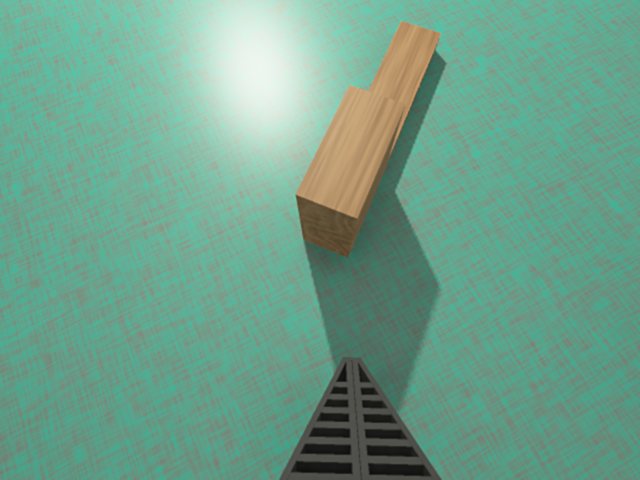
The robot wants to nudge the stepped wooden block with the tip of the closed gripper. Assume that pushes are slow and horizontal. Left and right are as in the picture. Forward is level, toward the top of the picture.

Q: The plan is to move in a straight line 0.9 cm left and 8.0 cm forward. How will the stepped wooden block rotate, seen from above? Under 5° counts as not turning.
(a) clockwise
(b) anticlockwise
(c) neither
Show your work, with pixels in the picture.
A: The push goes from [350, 367] to [325, 174].
In the picture, it goes mostly up.
The center of mass is at [362, 152]. Projected to the push's height, it's at [368, 122].
The push's line passes left of the center of mass.
Pushing up, left of the center of mass, turns it clockwise.
Answer: a
